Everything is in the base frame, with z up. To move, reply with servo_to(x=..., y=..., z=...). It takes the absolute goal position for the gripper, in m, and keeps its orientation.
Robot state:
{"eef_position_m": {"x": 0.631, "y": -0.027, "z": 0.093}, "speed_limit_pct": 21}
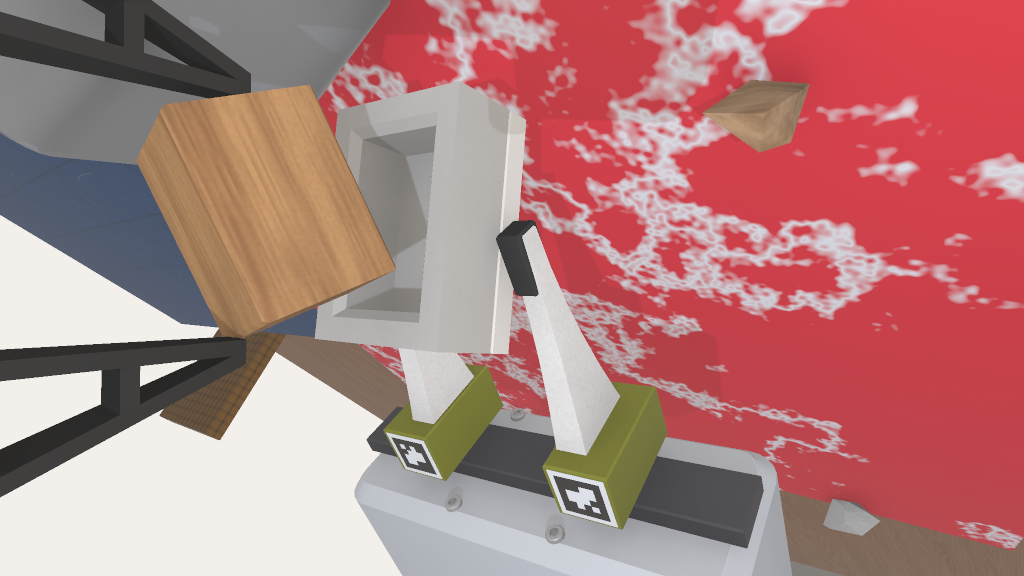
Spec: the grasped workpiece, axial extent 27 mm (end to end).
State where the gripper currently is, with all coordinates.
{"x": 0.631, "y": -0.027, "z": 0.093}
